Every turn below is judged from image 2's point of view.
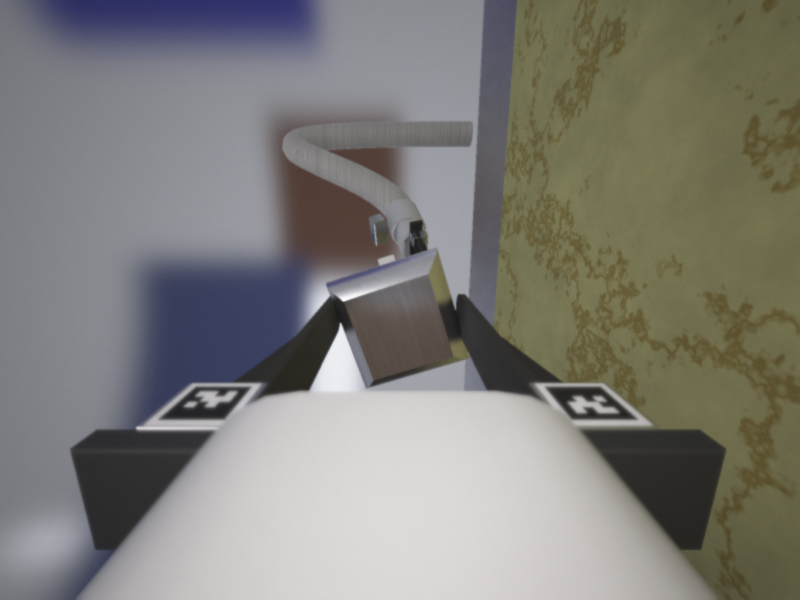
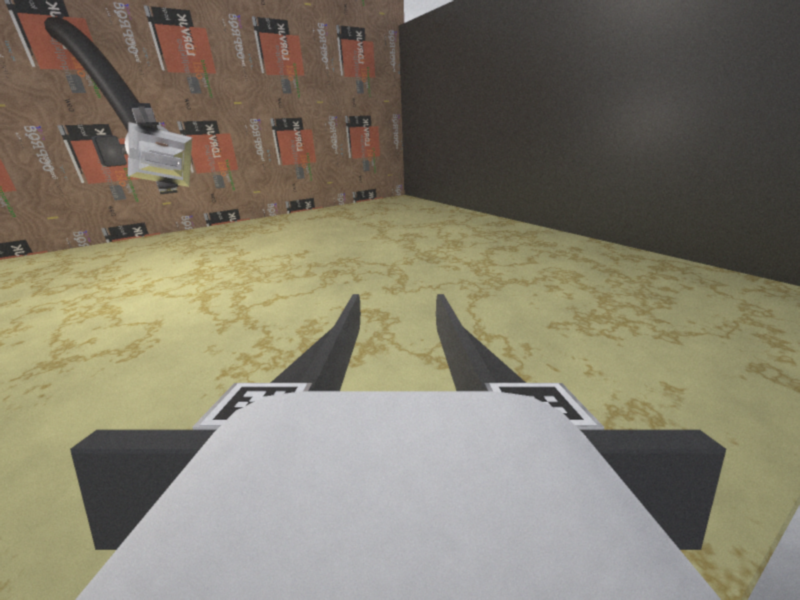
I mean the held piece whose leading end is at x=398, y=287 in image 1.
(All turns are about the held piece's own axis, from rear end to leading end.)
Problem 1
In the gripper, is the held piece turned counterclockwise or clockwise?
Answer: clockwise
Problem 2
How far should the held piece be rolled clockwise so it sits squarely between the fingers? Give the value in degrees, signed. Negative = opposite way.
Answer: -18
